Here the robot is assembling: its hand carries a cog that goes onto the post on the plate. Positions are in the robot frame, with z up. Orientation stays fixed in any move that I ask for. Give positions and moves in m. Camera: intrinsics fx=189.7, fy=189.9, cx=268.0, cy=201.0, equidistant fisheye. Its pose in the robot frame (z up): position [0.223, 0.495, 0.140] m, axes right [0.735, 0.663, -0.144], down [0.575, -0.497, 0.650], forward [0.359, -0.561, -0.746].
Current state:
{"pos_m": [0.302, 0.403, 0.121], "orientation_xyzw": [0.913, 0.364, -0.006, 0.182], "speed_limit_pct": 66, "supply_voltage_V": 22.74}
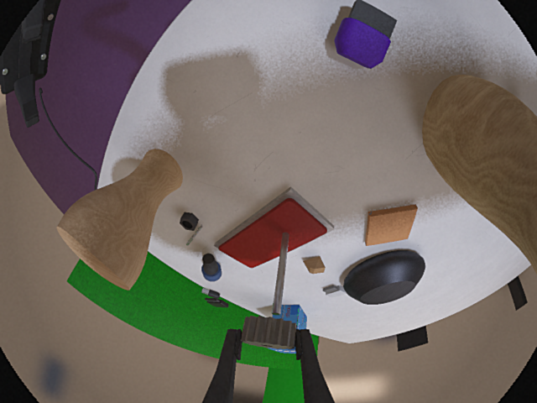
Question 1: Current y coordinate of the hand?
0.403
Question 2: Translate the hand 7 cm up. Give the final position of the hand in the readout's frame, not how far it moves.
[0.302, 0.403, 0.191]
